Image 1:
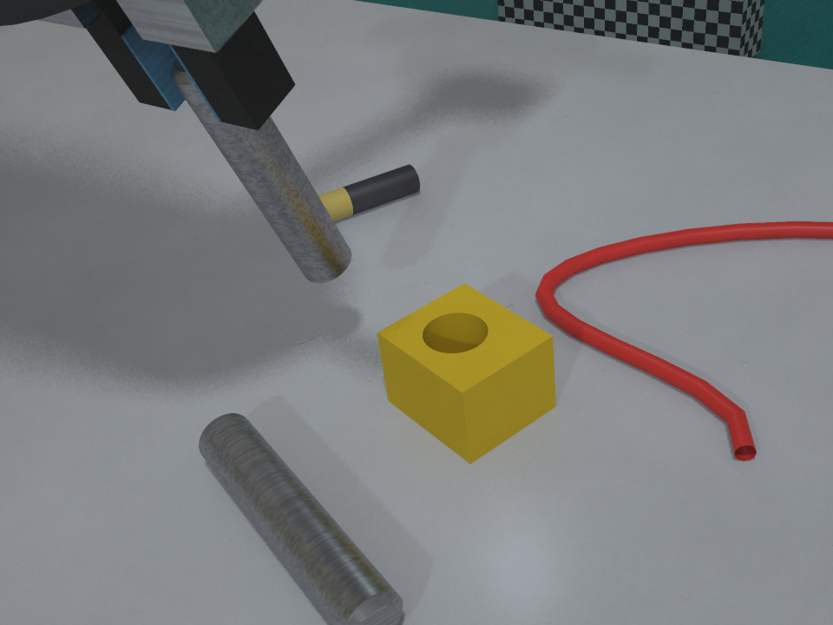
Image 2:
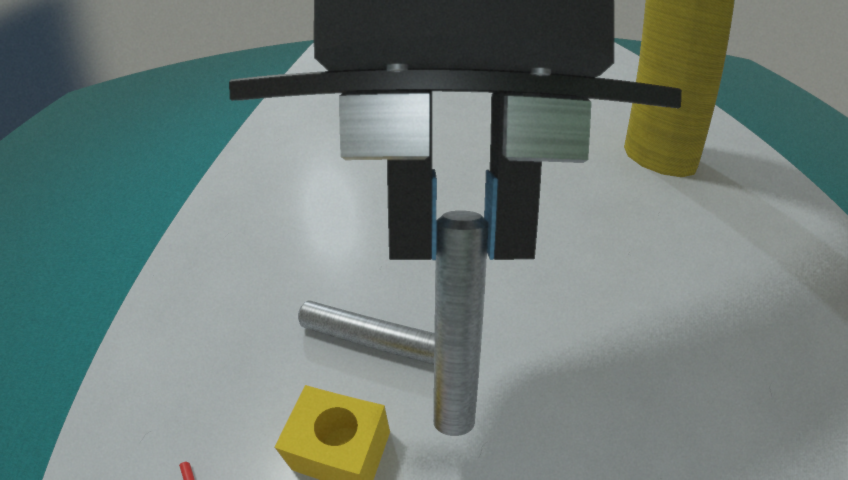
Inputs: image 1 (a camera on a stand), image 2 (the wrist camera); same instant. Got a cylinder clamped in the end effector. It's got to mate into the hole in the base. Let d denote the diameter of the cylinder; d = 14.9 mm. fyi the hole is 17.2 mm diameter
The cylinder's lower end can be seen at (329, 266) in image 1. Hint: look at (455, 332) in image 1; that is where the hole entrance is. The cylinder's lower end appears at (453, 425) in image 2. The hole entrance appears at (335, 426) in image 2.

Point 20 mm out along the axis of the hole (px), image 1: (448, 269)
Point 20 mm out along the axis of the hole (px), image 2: (324, 400)
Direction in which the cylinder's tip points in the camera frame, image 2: [0.00, 0.95, 0.32]
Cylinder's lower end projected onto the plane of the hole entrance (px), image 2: (453, 432)
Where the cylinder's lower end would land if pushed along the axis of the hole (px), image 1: (332, 281)
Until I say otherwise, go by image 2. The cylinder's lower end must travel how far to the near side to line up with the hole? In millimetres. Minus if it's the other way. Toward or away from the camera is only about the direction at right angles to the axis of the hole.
-11.6
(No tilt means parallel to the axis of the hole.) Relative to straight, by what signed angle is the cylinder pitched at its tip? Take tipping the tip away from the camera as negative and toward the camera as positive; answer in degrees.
+19°
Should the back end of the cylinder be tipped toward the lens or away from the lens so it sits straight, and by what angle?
Toward the lens, 19°
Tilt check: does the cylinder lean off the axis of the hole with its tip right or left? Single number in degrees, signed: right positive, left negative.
-6
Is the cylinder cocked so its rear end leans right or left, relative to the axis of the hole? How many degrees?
Right, 6 degrees
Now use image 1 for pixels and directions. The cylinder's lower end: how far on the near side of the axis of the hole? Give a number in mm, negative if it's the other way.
-32.2
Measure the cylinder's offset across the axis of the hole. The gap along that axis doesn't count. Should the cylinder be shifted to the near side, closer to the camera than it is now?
Yes
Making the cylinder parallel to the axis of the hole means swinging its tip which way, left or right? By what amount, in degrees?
Left, 15 degrees
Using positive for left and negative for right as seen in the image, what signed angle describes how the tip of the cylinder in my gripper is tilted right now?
-15°
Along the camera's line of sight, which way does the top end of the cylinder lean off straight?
Toward the camera
